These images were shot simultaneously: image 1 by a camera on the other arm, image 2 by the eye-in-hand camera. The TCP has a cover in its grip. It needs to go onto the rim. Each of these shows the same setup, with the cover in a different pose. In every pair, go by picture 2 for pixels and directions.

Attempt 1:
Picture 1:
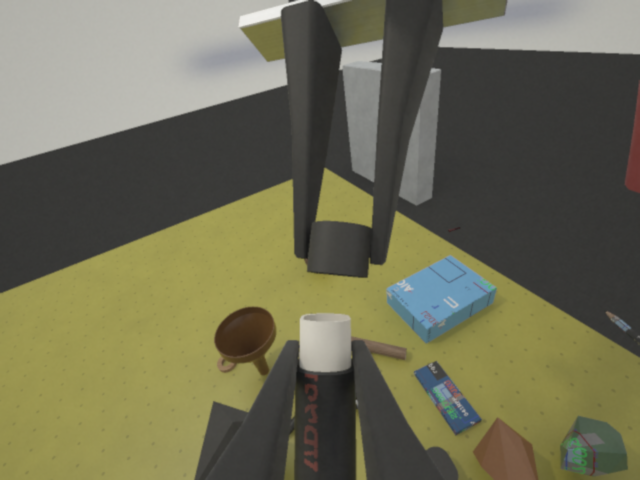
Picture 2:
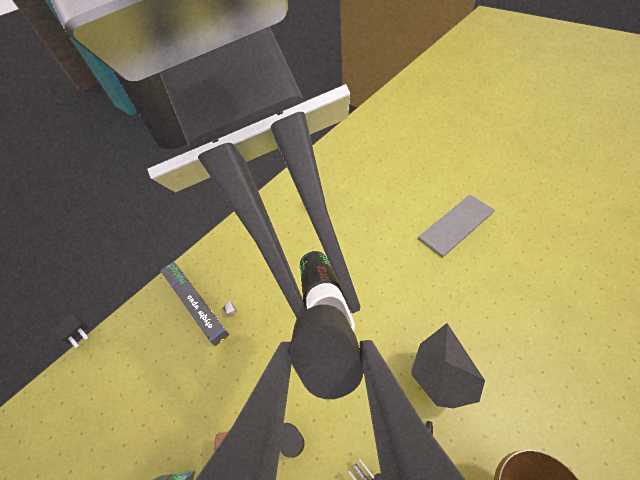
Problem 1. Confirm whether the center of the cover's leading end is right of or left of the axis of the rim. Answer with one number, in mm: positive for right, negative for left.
-4.0
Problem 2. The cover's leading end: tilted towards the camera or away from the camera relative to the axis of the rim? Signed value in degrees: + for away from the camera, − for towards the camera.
-1.0
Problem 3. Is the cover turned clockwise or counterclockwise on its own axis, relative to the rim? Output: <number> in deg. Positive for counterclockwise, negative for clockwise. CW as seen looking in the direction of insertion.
3.6
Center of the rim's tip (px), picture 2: (331, 319)

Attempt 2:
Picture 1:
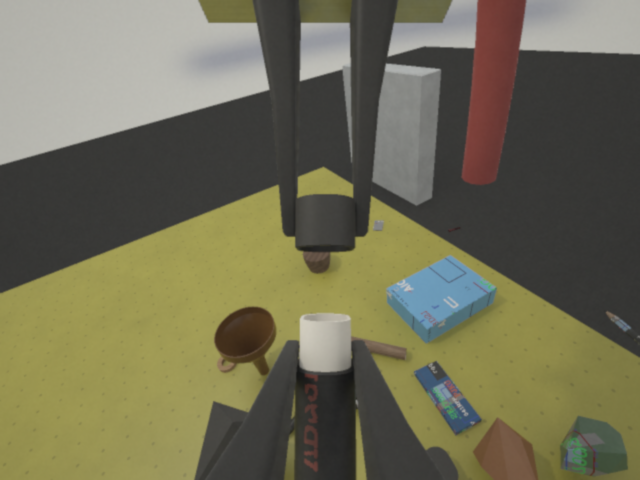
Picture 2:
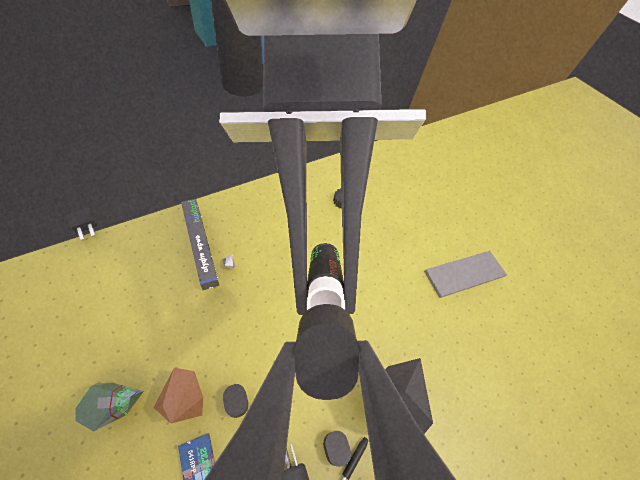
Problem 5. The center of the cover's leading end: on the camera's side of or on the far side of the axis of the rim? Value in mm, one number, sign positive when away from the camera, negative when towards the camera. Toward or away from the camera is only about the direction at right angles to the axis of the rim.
0.0
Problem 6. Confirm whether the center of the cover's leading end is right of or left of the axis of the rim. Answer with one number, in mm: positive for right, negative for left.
0.0
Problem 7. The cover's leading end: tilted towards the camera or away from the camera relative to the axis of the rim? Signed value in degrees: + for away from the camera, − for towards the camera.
0.0
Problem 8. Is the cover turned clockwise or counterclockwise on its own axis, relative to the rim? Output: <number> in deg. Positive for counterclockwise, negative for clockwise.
0.0
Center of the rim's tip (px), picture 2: (325, 311)
